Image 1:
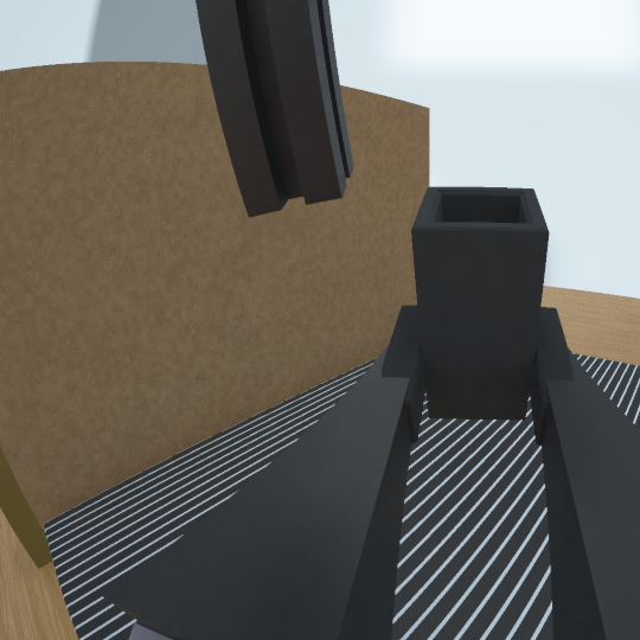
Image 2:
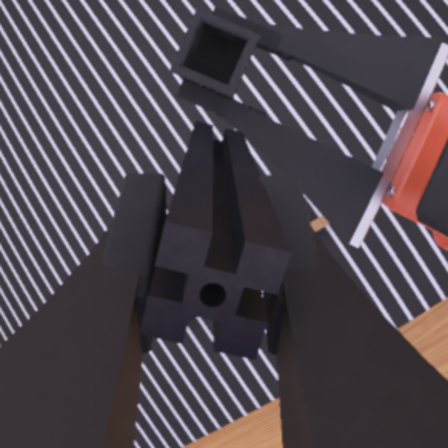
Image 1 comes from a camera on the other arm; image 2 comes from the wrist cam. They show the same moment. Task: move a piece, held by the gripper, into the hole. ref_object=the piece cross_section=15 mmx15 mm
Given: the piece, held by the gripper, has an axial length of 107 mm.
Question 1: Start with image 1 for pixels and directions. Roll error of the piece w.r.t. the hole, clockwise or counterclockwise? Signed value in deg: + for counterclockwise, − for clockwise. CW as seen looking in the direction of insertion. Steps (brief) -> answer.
Across its tip, its midline runs from x=262, y=199 to x=348, y=181
Matched to the hole, that would run from x=265, y=196 to x=347, y=183
So it's rolled about 9° counterclockwise
Answer: 9
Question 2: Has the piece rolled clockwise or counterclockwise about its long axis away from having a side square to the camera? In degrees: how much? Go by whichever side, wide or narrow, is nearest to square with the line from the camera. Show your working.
Across its tip, its midline runs from x=262, y=199 to x=348, y=181
Square to the camera, that would run from x=260, y=203 to x=348, y=177
So it's rolled about 17° clockwise
Answer: 17° clockwise
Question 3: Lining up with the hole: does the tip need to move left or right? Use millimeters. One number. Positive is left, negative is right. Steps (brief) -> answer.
Tip at x=304, y=189, hole at x=480, y=204
Gap along the axis ≈ 8.0 mm
Pushed straight in, it lands at x=312, y=233
Its miss has a component of 172.4 px left
Scale that way ≈ 5.7 px/mm
Offset = 172.4 / 5.7 = 30.2 mm
Answer: -30.2
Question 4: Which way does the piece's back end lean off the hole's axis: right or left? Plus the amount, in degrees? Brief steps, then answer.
Tip at x=304, y=189
30 mm back along its center line: x=268, y=10
If it were straight, that would be at x=282, y=7
The difference has a component of 12.4 px left
At about 6.79 px/mm, that's 12.4 / 6.79 = 1.8 mm
Its back end leans asin(1.8 / 30) = 3° that way, so its tip points right
Answer: 3° left
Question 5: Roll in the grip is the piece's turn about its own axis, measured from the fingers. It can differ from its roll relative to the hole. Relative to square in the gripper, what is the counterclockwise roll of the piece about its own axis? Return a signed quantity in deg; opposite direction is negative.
-14
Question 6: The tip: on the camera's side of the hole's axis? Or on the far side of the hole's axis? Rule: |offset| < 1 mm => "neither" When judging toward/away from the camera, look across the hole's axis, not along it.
Camera's side
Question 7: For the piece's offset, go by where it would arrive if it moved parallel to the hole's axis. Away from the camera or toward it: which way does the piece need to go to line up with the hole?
away
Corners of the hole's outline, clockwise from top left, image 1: x=441, y=190, x=520, y=192, x=527, y=221, x=433, y=220
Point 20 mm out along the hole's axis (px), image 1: x=482, y=97
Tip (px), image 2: x=213, y=149
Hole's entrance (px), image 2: x=214, y=52
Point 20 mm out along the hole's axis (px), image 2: x=213, y=46
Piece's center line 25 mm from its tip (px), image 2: x=213, y=164
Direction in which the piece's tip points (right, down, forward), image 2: [0.00, -0.32, 0.95]
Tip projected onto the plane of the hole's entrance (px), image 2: x=213, y=147
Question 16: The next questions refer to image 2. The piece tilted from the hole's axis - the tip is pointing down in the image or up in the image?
Up
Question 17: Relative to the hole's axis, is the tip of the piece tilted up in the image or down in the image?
Up
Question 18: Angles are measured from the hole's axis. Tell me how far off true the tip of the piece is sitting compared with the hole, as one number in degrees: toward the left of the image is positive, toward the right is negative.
2°
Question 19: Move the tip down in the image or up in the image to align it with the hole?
Up
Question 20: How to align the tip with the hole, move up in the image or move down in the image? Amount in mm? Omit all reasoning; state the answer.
30.8 mm up
